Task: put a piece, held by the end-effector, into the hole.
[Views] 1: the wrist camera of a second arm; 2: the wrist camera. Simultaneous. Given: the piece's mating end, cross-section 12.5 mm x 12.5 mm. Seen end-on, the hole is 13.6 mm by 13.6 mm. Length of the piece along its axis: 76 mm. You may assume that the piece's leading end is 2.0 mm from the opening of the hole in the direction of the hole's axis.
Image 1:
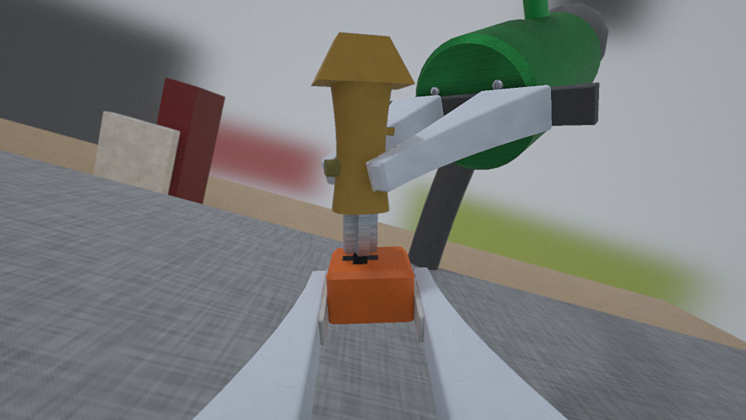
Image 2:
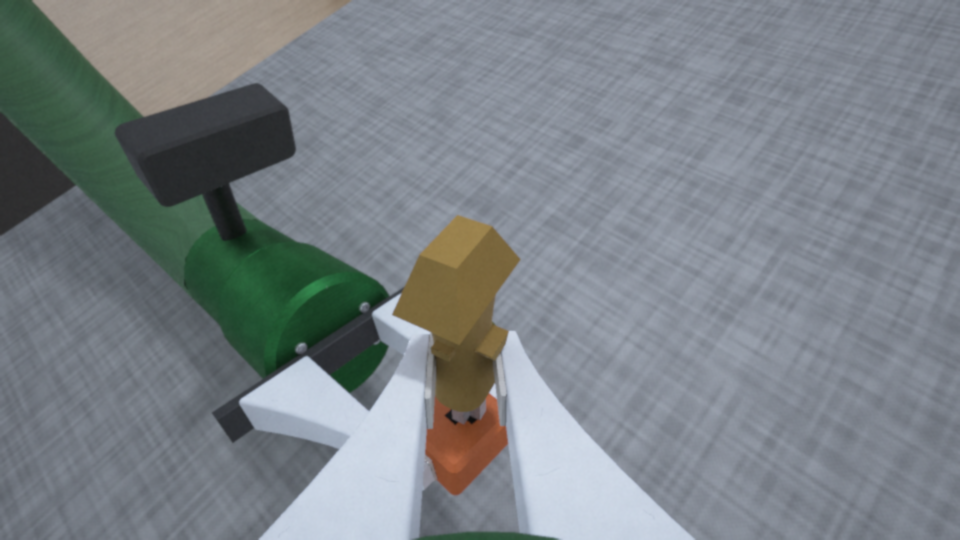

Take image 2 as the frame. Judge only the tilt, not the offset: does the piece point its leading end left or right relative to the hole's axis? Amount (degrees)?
1° right
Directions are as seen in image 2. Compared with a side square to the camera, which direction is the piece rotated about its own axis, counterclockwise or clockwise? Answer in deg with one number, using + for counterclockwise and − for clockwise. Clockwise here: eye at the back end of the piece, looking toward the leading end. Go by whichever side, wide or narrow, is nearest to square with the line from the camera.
-33
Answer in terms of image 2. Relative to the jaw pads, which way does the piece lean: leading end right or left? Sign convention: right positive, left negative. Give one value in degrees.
1
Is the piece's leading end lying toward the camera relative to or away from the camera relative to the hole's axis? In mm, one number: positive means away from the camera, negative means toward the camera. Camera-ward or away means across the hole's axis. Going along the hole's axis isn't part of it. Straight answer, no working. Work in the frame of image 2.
-1
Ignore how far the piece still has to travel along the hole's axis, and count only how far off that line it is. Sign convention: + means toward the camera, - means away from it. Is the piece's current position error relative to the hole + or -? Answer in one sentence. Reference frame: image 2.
The error is +.
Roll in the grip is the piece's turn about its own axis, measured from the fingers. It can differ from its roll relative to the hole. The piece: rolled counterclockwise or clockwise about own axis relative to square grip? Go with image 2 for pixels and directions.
clockwise
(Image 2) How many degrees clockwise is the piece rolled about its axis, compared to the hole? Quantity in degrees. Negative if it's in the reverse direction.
-14
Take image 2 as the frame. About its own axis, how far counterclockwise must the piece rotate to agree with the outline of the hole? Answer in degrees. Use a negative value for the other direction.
-14
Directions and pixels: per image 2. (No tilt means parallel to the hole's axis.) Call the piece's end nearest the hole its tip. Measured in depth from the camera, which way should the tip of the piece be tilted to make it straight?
Toward the camera
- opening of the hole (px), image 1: (360, 257)
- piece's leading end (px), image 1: (360, 251)
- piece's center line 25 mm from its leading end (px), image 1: (360, 186)
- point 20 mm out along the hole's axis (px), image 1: (358, 206)
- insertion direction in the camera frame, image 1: [0.02, 0.98, 0.22]
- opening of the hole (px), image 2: (463, 407)
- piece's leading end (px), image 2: (467, 408)
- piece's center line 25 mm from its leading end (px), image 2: (464, 366)
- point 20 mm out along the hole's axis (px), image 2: (462, 373)
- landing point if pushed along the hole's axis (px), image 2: (467, 411)
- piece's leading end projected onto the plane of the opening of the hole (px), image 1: (360, 256)
